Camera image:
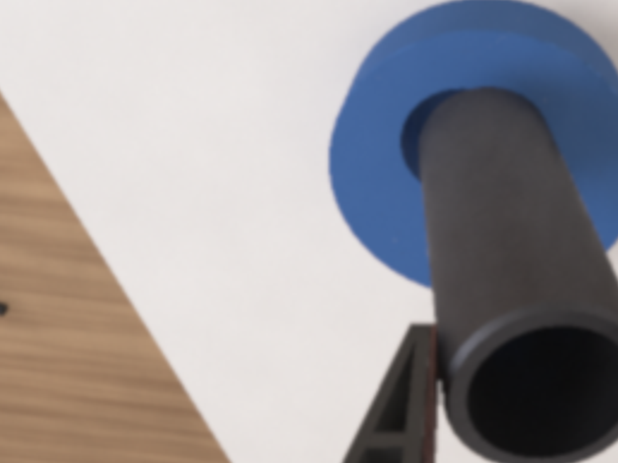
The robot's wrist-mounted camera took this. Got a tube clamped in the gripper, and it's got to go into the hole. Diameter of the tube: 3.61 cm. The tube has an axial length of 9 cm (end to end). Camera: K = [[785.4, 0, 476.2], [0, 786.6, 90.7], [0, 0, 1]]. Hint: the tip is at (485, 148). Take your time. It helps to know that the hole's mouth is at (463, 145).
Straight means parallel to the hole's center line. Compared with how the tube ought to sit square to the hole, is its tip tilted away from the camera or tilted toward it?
Away from the camera
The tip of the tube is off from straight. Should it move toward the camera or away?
toward
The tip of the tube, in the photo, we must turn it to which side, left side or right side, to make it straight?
right
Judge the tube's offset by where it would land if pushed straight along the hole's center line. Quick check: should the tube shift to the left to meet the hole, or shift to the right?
It should shift to the left.
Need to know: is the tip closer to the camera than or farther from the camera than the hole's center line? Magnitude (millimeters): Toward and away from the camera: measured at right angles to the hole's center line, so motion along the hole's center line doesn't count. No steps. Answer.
closer, 7.4 mm
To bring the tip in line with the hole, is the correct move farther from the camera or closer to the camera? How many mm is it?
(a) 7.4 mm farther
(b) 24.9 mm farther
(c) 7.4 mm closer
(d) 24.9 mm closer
a
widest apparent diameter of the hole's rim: 128 px
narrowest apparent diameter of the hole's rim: 110 px
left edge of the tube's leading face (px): (418, 146)
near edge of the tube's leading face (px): (491, 86)
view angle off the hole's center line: 30 deg
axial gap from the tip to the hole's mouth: 12.9 mm
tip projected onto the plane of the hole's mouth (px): (486, 125)
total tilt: 10 deg
